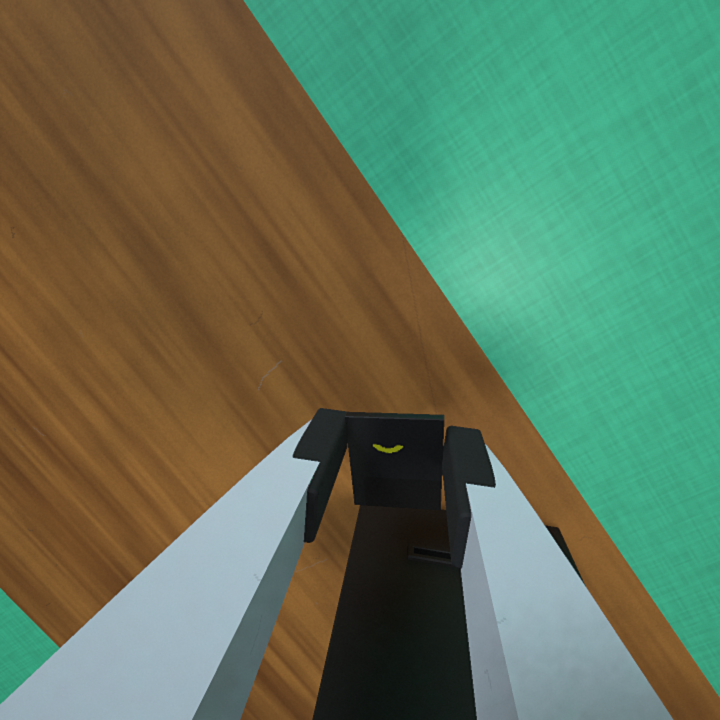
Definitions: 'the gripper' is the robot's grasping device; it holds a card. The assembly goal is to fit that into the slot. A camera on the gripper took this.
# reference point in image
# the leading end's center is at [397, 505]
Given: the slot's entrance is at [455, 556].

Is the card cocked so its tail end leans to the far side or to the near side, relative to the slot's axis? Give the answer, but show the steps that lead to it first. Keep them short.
If it were straight, the card would be seen about 56° from end-on
It's seen about 40° from end-on
Its tail end leans 56 - 40 = 16° to the near side, so its leading end points to the far side
=> near side
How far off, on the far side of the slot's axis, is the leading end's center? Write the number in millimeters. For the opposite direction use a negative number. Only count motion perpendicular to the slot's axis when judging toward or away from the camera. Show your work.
Leading end at [397, 505], slot at [455, 556]
Gap along the axis ≈ 17.3 mm
Pushed straight in, it lands at [390, 555]
Its miss has a component of 14.5 px to the near side
Scale that way ≈ 2.33 px/mm
Offset = 14.5 / 2.33 = 6.2 mm
=> -6.2
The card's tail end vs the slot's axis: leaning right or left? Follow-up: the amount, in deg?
left, 5°
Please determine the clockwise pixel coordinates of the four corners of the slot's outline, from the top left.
[414, 546], [496, 560], [498, 566], [413, 552]
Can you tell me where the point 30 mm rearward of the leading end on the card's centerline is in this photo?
[394, 421]
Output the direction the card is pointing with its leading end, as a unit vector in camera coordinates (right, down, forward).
[0.07, 0.85, 0.52]
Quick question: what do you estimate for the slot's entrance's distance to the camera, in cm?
14.7 cm
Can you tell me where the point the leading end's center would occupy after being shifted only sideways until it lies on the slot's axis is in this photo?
[464, 506]
